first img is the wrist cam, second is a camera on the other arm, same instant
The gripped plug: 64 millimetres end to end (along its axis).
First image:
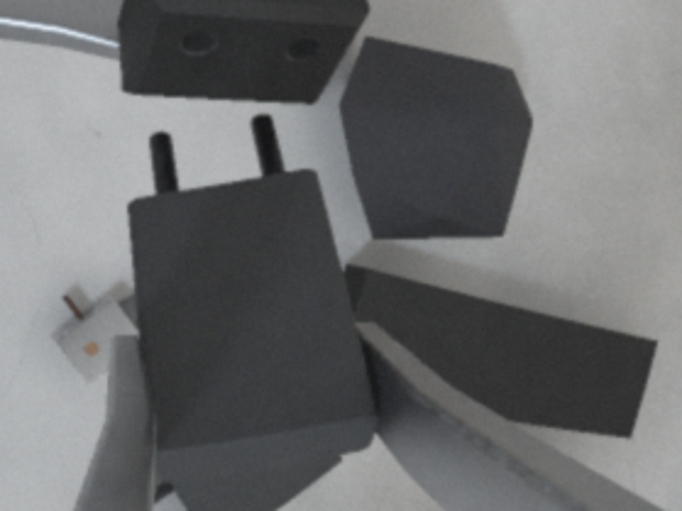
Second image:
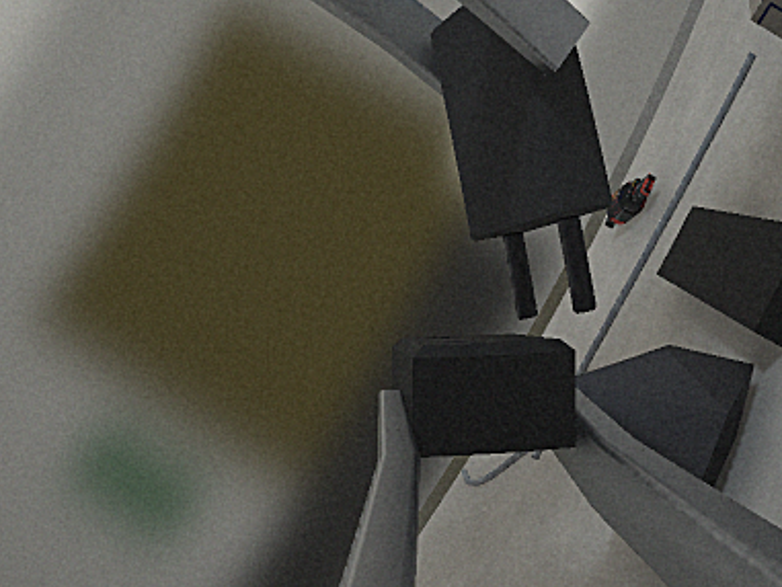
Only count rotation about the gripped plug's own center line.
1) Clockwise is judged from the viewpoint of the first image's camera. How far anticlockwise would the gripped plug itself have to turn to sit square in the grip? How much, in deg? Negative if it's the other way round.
-12
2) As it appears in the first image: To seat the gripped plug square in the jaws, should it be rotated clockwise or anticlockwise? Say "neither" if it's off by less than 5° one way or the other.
Clockwise
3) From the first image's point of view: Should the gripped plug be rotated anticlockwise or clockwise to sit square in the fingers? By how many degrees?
Clockwise, 12°
